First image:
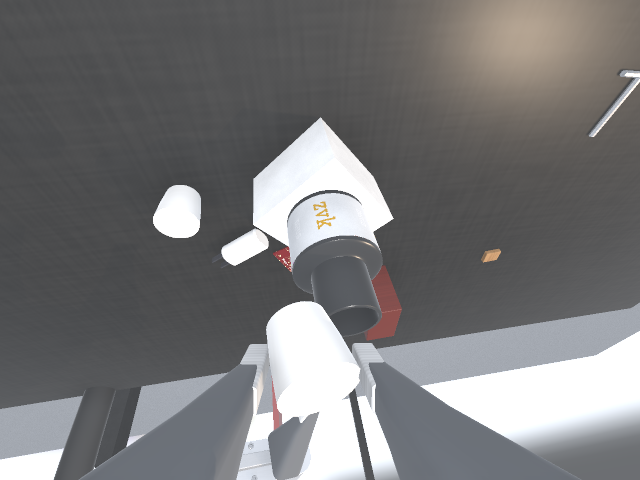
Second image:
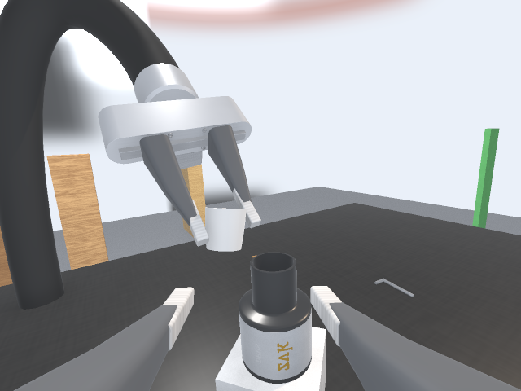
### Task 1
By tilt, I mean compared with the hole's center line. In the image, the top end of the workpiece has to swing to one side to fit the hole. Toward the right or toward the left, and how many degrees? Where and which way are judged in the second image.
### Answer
Toward the left, 6.2°
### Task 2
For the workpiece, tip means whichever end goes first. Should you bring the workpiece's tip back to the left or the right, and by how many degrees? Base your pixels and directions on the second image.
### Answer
The right, 6.2°
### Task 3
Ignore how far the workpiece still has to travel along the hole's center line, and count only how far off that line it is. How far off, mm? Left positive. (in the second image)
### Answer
40.1 mm
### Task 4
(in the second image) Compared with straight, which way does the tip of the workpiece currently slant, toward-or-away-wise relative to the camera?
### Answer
Toward the camera
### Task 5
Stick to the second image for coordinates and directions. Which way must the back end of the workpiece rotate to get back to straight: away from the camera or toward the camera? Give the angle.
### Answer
Toward the camera, 14.0°
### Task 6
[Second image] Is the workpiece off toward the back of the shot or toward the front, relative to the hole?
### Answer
Toward the back
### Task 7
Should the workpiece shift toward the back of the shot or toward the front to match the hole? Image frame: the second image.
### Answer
Toward the front
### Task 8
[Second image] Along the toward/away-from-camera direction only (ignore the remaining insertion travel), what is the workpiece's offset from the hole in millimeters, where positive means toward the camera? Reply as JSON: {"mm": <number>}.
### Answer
{"mm": -10.9}
